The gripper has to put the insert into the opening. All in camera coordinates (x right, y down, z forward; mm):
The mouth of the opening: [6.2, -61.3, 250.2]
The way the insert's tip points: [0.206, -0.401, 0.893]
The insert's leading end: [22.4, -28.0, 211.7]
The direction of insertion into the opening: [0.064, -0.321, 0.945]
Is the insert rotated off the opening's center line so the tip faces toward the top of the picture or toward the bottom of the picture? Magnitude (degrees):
up, 5°
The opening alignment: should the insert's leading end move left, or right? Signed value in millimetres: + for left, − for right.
+19
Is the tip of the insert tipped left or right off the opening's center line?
right
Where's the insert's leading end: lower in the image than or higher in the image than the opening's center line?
lower
